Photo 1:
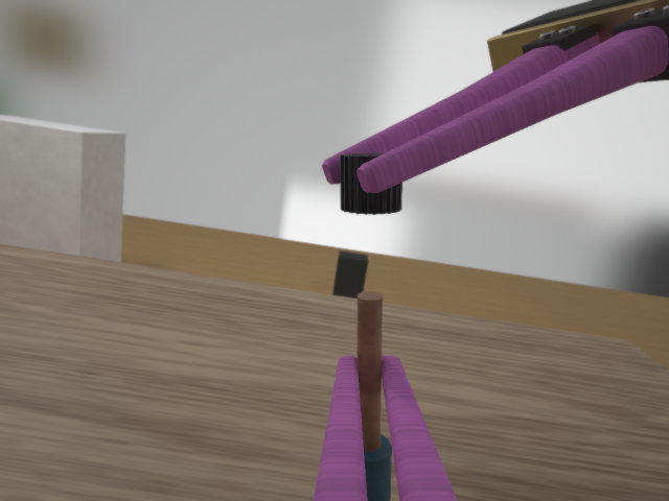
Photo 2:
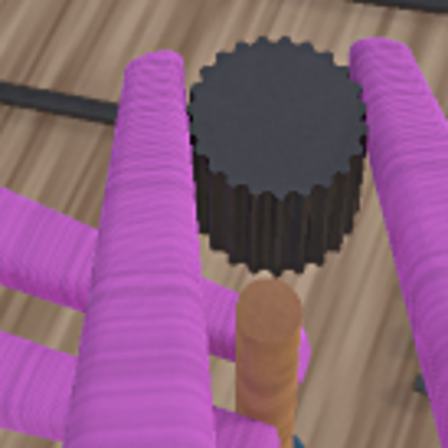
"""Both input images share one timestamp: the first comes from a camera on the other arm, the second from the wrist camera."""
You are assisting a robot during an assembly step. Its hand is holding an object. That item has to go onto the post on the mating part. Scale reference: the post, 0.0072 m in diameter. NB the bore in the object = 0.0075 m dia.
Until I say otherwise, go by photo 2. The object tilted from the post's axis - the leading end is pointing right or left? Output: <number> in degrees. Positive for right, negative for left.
0
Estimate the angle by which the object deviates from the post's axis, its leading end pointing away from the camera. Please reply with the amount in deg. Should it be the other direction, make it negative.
0
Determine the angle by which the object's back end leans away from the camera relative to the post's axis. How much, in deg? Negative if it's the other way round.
0
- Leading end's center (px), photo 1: (370, 209)
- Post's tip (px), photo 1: (370, 295)
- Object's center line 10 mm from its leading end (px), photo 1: (371, 171)
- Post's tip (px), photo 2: (268, 310)
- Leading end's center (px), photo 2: (273, 194)
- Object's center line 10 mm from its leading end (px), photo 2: (275, 139)
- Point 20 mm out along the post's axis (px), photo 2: (272, 218)
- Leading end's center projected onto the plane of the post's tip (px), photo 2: (268, 310)
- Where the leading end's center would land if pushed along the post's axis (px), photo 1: (370, 295)
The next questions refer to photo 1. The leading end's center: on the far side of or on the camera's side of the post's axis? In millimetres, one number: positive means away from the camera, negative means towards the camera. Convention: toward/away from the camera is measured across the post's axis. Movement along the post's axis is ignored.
0.0
